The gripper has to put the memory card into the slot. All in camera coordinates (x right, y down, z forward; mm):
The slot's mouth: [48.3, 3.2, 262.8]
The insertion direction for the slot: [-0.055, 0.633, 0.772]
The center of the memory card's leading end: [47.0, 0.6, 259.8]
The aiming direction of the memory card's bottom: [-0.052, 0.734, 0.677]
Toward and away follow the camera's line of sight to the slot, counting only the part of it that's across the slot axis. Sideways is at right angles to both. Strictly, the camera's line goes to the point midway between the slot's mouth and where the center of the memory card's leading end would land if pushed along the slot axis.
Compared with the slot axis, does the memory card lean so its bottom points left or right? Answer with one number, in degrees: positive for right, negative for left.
3
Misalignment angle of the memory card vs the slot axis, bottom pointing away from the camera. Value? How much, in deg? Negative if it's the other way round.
-7
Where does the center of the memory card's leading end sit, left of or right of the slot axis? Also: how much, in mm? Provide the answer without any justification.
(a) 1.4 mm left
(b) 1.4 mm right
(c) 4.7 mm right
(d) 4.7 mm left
a
